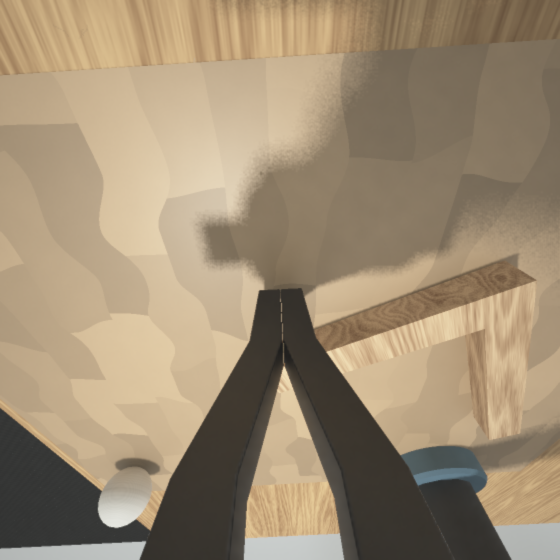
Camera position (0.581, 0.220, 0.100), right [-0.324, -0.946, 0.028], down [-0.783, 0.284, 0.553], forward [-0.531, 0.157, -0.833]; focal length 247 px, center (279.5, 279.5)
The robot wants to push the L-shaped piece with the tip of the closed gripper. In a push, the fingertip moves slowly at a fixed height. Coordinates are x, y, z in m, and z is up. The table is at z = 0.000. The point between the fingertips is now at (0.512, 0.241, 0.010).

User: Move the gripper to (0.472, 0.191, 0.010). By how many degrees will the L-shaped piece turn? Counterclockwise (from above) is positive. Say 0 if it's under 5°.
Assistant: 0

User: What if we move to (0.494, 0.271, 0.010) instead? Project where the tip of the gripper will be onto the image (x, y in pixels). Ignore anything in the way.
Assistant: (237, 343)

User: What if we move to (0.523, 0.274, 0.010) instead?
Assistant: (203, 304)
